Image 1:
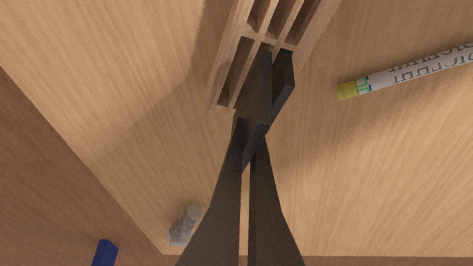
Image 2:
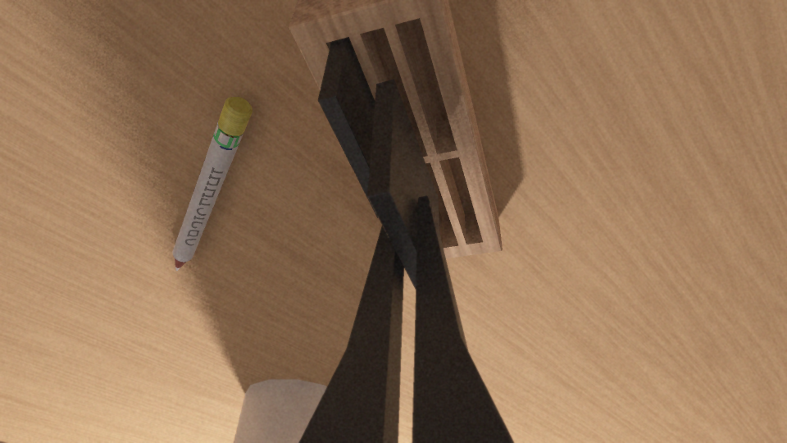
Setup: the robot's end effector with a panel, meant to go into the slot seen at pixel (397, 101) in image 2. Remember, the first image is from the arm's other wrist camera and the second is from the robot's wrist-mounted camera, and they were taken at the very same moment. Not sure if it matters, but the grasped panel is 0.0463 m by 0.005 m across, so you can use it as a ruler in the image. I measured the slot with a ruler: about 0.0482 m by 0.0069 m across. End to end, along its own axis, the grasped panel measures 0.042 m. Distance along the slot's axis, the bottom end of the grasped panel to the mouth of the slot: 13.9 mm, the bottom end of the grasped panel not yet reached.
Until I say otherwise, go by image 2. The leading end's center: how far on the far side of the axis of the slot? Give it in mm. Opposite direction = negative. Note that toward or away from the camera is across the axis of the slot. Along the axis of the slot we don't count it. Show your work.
Image 2: leading end at [410, 146], slot at [397, 101]
Image 1: leading end at [250, 87], slot at [251, 80]
Let g be the gap along the axis, d the offset away from image 2's camera, and s the offset to the right in image 2
s ≈ 4.6 mm
In image 2 it looks 12.6 mm out along the axis: 0.6 g + 0.8 d - 0.02 s = 12.6
In image 1 it looks 3.6 mm out along the axis: 0.65 g - 0.61 d - 0.46 s = 3.6
Solving: g = 13.9 mm, d = 5.4 mm
Answer: 5.4
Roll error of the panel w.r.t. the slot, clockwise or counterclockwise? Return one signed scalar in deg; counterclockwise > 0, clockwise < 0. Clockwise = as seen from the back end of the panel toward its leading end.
1
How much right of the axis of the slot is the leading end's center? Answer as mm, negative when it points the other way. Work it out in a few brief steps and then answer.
Leading end at [410, 146], slot at [397, 101]
Gap along the axis ≈ 13.9 mm
Pushed straight in, it lands at [411, 116]
Its miss has a component of 14.8 px right
Scale that way ≈ 3.23 px/mm
Offset = 14.8 / 3.23 = 4.6 mm
Answer: 4.6
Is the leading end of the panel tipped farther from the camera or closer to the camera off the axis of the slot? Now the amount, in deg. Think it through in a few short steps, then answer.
If it were straight, the panel would be seen about 42° from end-on
It's seen about 40° from end-on
Its back end leans 42 - 40 = 2° closer to the camera, so its leading end points farther from the camera
Answer: 2° farther
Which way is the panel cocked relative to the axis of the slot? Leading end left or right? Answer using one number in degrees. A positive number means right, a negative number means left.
-1
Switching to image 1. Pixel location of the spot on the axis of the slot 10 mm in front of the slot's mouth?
[251, 93]
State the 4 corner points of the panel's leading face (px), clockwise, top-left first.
[261, 48], [272, 52], [241, 118], [233, 116]
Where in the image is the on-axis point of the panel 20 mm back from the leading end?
[248, 117]
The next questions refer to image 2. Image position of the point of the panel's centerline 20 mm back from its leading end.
[410, 194]
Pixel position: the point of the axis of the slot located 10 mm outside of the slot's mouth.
[396, 122]
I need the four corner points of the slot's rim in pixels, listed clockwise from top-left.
[359, 33], [383, 27], [427, 156], [408, 159]
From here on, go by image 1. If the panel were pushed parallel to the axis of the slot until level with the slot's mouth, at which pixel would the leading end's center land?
[250, 69]
